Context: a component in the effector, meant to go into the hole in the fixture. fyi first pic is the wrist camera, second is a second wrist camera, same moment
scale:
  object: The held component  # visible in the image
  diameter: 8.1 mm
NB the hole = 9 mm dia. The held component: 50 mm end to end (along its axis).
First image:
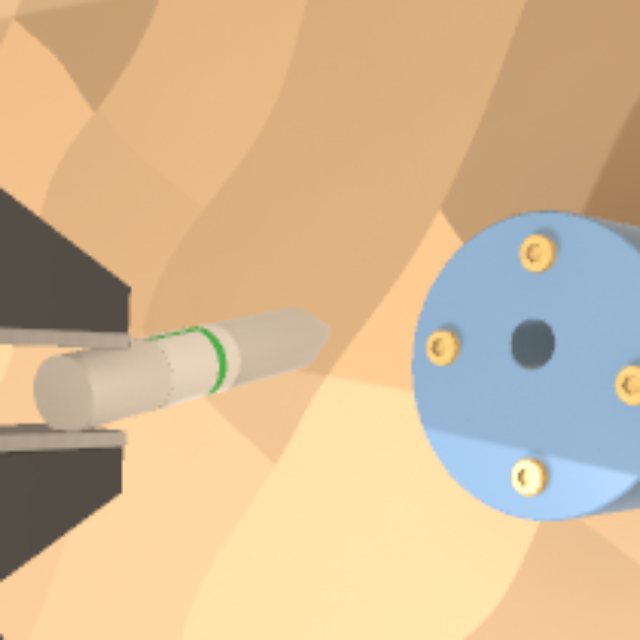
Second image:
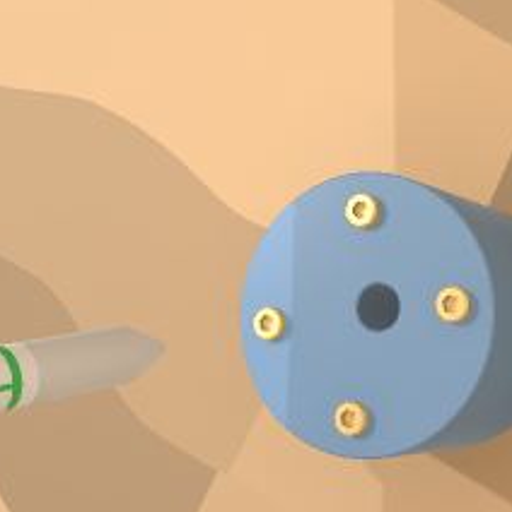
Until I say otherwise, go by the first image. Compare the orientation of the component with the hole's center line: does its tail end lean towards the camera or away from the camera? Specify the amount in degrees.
towards, 9°
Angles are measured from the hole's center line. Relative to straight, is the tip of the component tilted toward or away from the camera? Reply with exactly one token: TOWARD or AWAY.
AWAY
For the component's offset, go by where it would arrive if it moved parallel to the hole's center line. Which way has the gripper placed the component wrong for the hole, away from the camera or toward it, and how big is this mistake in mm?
Toward the camera, 9 mm.
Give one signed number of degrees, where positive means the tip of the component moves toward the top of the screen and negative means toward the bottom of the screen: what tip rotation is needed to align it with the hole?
-9
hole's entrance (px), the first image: (531, 343)
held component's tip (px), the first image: (323, 330)
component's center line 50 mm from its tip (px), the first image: (66, 393)
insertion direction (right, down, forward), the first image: [0.65, 0.03, 0.76]
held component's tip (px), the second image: (160, 347)
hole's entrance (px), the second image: (377, 307)
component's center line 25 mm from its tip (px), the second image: (20, 374)
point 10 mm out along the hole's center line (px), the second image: (353, 304)
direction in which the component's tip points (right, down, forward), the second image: [0.75, -0.14, 0.65]
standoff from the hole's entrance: 69 mm
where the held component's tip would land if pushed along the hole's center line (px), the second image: (380, 356)
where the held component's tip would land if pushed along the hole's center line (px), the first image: (578, 345)
